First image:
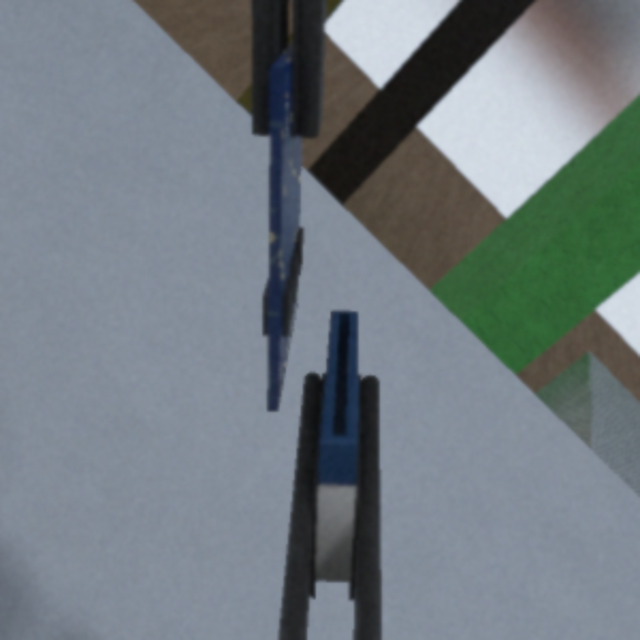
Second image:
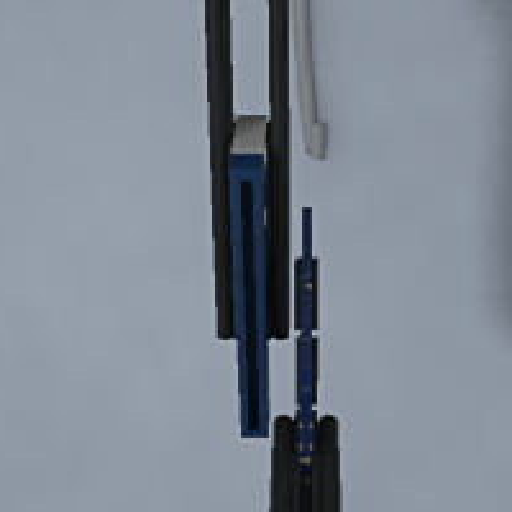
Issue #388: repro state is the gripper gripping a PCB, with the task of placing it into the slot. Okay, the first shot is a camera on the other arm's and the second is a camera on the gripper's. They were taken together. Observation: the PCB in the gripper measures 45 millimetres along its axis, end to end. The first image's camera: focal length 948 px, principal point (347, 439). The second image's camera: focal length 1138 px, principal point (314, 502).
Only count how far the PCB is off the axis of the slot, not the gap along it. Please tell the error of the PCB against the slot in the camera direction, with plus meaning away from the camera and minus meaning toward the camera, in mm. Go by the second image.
+3.1 mm

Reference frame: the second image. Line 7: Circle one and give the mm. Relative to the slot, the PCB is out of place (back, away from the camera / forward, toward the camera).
Back, away from the camera, 3.1 mm

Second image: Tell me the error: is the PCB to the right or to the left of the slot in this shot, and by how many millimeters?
To the right, 9.6 millimeters

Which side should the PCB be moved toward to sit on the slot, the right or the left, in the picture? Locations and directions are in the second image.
left
